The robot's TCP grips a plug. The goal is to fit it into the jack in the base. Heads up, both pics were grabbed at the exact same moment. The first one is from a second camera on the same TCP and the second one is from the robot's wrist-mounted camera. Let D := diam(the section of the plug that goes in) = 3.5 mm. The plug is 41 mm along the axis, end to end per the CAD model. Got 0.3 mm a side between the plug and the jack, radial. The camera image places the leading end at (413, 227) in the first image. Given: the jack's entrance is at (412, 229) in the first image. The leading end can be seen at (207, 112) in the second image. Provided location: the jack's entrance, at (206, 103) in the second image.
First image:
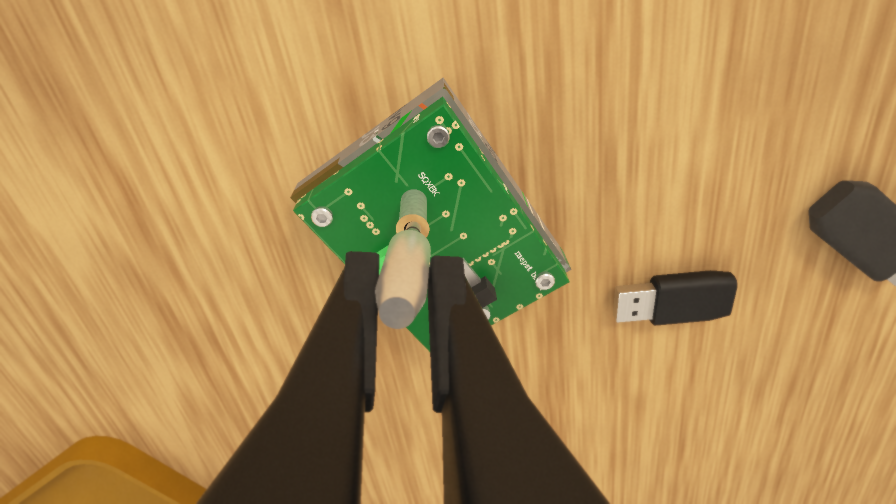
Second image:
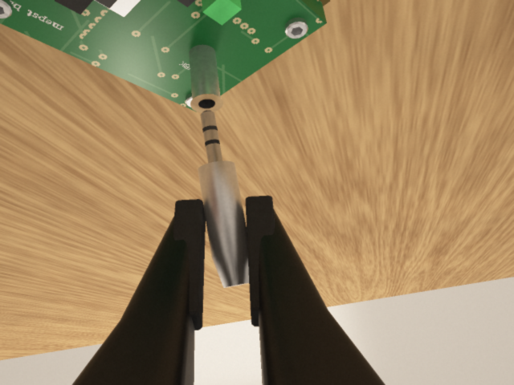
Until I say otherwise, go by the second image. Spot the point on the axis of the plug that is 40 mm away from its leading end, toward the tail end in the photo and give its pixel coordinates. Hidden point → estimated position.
(235, 278)
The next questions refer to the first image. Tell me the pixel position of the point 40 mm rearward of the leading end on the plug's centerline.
(397, 308)
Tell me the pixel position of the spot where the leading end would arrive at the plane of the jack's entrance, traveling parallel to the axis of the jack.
(414, 224)
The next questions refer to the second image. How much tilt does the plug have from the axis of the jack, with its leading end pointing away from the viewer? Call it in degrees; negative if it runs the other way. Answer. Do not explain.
-9
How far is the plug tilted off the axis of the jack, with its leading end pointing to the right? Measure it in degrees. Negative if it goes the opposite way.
-4
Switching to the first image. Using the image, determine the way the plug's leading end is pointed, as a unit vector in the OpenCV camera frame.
[0.01, -0.36, 0.93]
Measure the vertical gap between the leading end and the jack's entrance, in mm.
1.6 mm
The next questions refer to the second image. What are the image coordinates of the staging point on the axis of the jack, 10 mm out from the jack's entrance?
(210, 140)
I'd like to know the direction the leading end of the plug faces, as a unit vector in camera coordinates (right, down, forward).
[-0.18, -0.96, 0.22]
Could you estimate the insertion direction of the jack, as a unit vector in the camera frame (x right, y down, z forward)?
[-0.13, -0.91, 0.39]
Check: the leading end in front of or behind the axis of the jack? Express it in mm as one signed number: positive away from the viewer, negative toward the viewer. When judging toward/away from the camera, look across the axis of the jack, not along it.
1.3
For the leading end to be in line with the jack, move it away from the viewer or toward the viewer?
Toward
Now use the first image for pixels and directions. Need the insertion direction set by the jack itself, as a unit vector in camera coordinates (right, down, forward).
[-0.03, -0.51, 0.86]
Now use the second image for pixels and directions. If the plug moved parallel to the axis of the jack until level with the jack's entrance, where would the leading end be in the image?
(206, 106)
